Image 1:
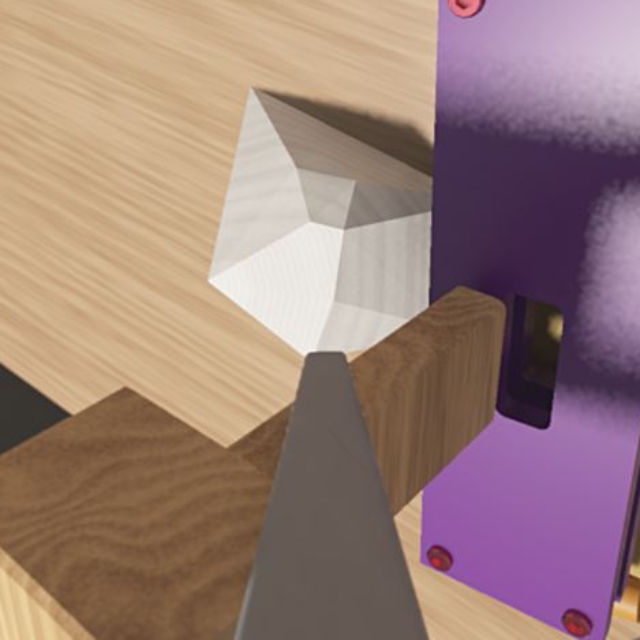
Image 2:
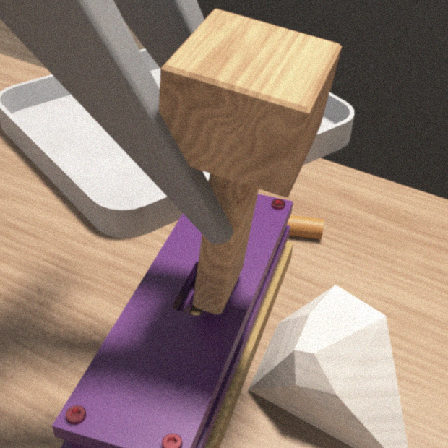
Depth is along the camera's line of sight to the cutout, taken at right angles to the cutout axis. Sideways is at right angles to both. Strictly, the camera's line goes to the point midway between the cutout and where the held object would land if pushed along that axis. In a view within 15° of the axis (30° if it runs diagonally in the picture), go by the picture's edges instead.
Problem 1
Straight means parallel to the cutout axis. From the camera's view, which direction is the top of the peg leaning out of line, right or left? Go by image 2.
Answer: Right

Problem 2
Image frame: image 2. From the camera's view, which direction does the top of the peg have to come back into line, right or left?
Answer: Left

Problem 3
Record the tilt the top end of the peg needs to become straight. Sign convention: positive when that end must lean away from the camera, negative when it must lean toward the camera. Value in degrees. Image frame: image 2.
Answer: 3°

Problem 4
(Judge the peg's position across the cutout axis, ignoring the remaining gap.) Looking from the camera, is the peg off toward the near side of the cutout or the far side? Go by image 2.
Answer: Near side

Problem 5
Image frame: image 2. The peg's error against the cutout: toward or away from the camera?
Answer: Toward

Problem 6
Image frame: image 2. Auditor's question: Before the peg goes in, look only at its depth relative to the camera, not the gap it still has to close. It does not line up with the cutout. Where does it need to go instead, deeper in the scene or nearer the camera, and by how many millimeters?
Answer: Deeper in the scene, 4 mm

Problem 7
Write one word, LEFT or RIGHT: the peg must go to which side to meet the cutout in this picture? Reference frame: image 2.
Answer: LEFT

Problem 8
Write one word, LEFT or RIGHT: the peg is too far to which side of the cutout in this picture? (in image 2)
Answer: RIGHT
